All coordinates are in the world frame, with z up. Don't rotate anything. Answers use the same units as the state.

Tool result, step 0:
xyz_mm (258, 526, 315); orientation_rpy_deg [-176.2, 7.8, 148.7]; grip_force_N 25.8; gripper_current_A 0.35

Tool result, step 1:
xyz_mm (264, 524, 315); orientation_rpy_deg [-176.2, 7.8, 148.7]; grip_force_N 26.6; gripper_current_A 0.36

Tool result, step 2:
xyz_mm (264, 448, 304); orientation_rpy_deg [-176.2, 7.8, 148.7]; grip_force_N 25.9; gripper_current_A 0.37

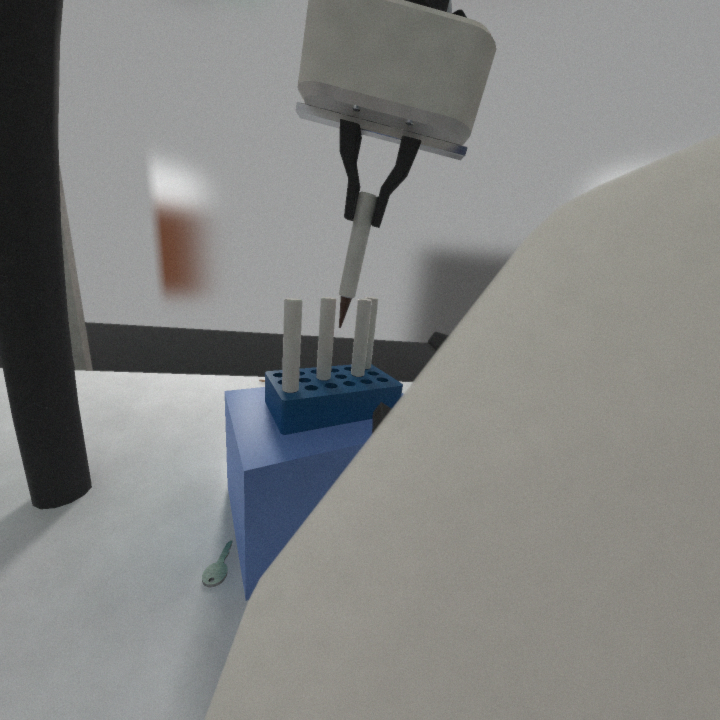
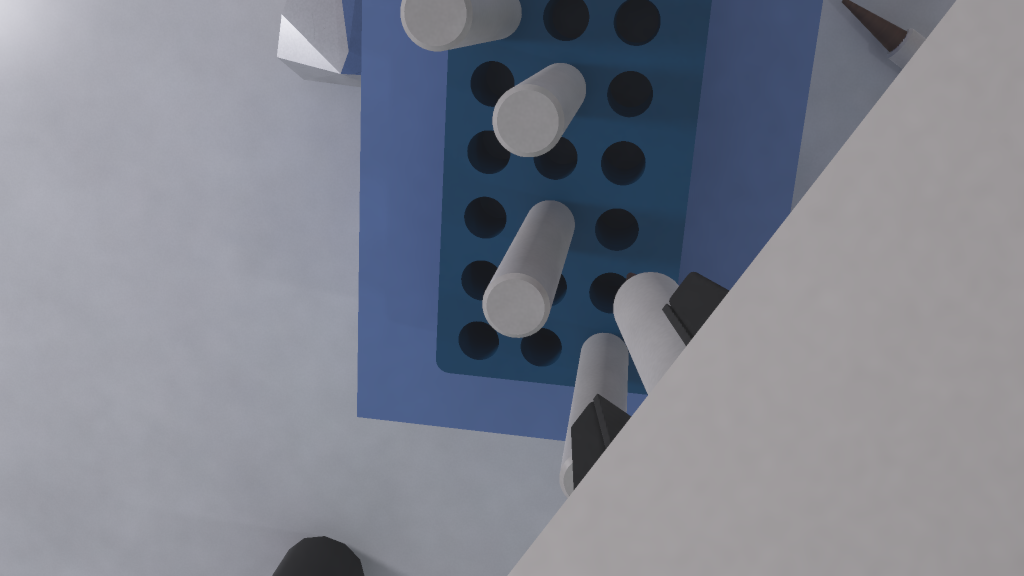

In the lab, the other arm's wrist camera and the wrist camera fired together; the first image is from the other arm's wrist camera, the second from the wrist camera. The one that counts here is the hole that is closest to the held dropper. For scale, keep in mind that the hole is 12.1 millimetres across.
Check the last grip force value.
25.9 N

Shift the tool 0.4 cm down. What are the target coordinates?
(264, 448, 300)

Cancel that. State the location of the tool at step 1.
(264, 524, 315)
